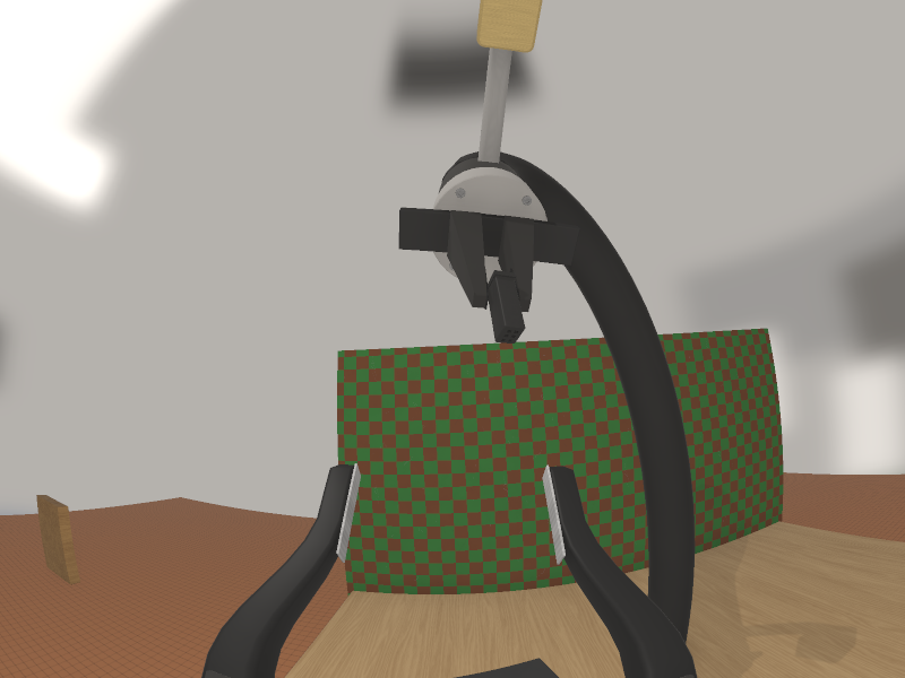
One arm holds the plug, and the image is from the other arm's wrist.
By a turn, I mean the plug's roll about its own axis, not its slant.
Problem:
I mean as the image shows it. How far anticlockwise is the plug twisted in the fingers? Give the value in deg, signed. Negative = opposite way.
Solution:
-11
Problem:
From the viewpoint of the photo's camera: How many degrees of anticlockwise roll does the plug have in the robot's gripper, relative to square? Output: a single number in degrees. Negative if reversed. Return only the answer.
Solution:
-11
